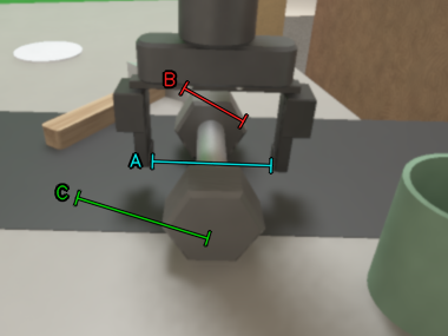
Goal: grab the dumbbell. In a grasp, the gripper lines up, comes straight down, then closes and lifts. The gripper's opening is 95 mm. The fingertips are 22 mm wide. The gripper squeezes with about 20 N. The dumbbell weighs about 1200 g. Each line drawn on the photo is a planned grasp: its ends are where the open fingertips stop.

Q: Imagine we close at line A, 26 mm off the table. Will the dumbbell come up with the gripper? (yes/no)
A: yes
